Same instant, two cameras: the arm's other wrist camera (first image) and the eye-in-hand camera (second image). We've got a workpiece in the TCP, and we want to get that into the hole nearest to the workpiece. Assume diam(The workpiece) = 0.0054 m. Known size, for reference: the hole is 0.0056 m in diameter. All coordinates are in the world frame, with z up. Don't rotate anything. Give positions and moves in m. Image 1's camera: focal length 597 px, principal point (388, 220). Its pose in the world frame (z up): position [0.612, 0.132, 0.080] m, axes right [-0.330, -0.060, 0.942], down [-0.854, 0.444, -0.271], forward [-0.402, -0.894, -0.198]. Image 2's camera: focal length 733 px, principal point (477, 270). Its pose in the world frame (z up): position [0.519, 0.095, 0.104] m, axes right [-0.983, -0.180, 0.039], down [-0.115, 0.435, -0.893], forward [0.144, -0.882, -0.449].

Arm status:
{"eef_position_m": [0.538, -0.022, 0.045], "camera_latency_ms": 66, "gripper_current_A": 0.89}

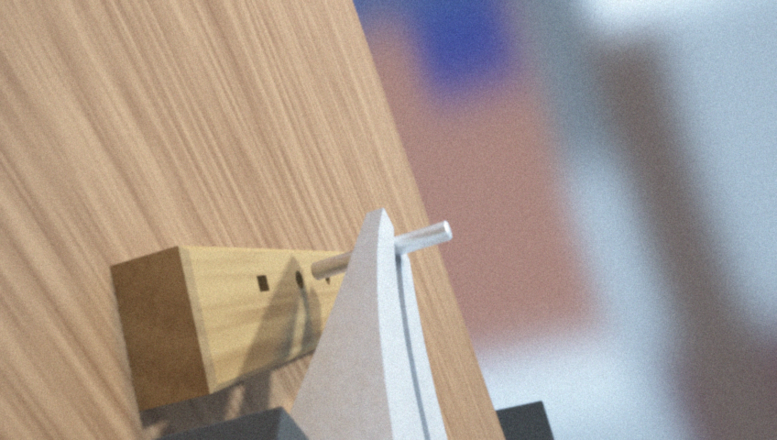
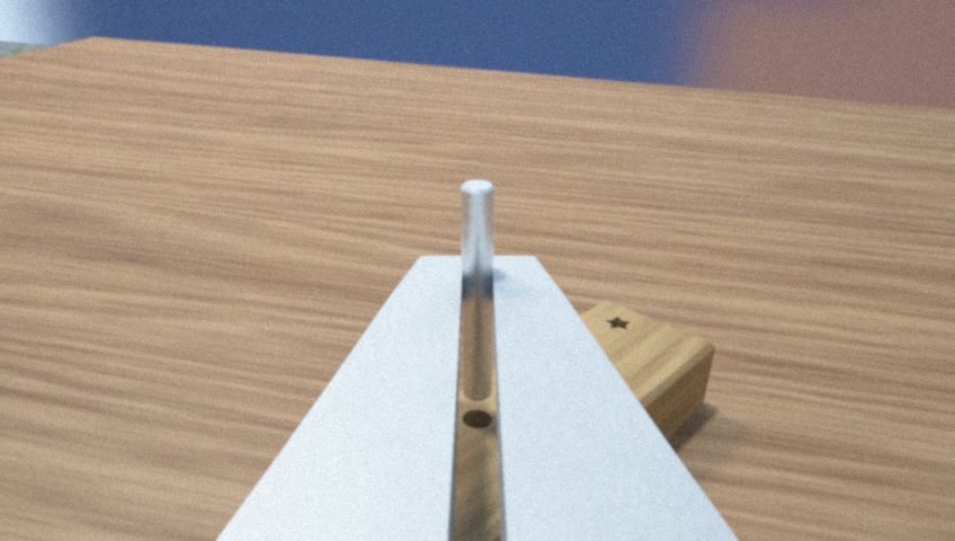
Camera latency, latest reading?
66 ms
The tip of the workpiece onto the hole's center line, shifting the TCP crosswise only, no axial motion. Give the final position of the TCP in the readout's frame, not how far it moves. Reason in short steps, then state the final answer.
Now at [0.538, -0.022, 0.045]
Move by [0.000, 0.002, 0.000]
x: 0.538 + 0.000 = 0.538
y: -0.022 + 0.002 = -0.020
z: 0.045 + 0.000 = 0.045
=> [0.538, -0.020, 0.045]
